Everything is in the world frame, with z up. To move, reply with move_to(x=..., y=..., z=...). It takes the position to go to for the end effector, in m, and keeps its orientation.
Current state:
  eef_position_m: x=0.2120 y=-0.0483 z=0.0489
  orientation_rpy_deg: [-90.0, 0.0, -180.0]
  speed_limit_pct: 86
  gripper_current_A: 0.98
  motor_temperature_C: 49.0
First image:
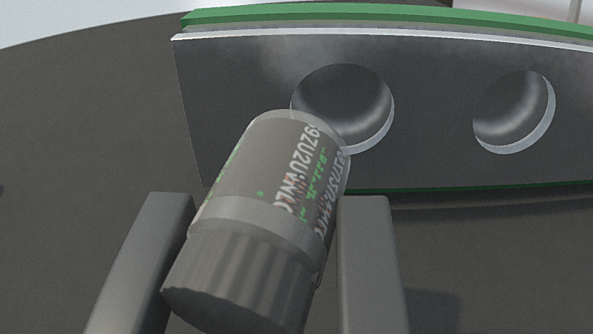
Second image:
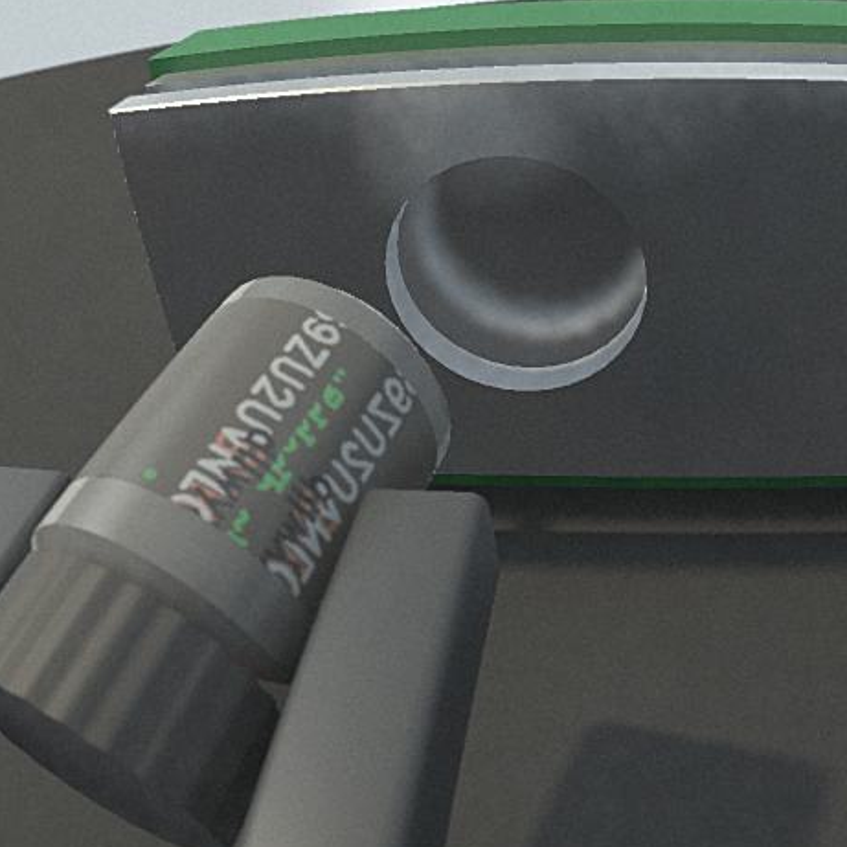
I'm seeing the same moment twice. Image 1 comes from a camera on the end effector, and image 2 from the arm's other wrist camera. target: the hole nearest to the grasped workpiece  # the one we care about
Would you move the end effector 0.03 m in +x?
move_to(x=0.2420, y=-0.0483, z=0.0489)

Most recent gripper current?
0.98 A
